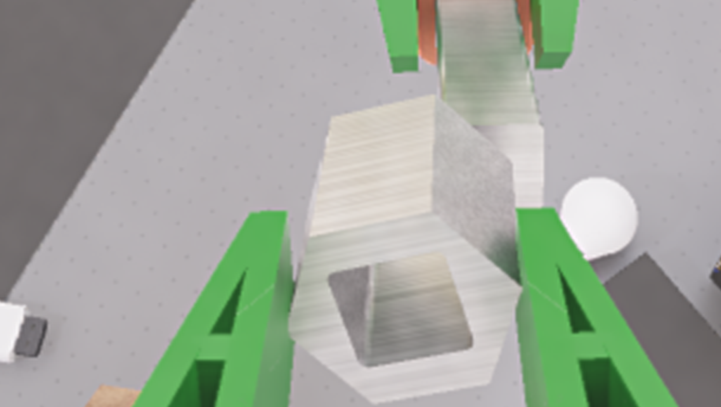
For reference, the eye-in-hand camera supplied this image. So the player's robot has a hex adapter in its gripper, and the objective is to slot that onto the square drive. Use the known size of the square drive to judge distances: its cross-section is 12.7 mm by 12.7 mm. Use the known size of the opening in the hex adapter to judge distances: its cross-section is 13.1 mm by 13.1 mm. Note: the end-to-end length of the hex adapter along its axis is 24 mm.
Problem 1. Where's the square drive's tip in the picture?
(493, 167)

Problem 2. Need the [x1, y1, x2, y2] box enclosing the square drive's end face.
[442, 124, 543, 209]

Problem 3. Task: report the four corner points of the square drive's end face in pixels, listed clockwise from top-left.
(442, 126), (543, 124), (542, 208), (444, 209)

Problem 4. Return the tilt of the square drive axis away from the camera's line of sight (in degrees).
34.1

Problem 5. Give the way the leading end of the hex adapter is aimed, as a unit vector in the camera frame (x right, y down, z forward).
[0.10, -0.36, 0.93]

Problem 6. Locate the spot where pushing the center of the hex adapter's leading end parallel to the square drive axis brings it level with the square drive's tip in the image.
(409, 164)

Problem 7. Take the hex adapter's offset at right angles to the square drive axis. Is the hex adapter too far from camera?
No

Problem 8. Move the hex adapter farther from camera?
Yes

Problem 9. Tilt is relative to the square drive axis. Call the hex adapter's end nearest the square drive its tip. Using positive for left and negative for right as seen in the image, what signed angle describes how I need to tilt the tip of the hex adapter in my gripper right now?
2.4°

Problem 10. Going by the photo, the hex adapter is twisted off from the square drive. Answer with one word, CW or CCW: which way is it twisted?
CCW

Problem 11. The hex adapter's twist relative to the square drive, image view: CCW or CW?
CCW

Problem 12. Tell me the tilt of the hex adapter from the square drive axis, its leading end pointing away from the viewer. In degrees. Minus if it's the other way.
+0.6
